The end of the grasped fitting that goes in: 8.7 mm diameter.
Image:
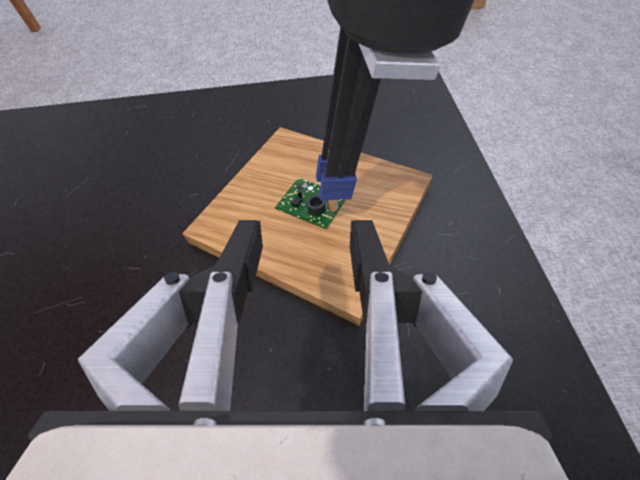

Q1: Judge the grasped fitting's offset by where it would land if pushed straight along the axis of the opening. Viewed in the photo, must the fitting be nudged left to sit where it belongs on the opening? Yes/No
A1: Yes
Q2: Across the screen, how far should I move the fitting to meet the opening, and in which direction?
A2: 11.4 mm to the left
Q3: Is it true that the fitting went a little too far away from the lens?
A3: No
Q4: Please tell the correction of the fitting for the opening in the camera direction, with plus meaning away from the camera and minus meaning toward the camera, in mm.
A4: +7.6 mm
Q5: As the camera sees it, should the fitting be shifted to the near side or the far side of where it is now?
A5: the far side
